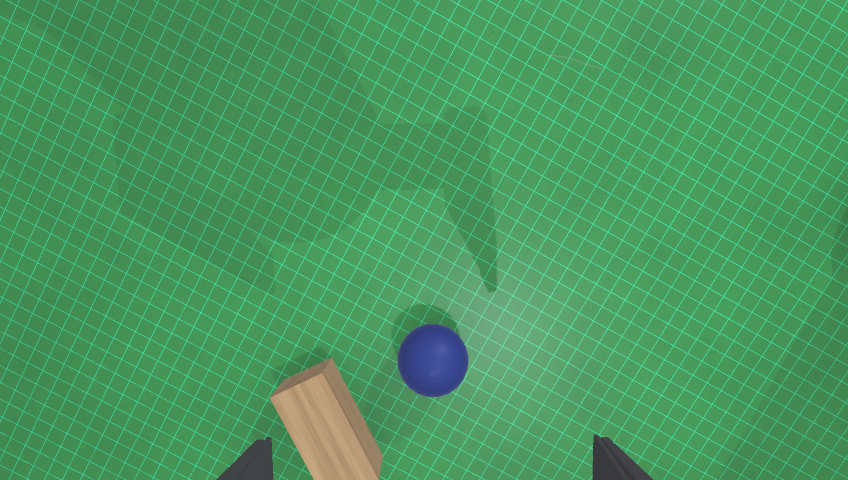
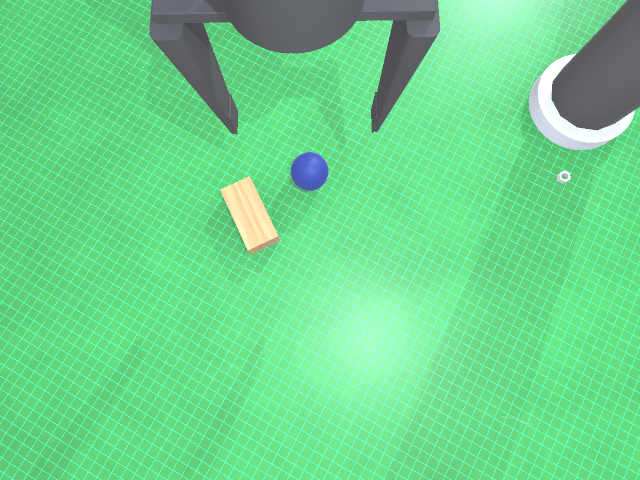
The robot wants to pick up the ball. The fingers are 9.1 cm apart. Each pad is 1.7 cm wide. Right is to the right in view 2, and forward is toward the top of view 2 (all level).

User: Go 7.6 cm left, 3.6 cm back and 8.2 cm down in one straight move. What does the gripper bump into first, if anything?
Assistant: Nothing
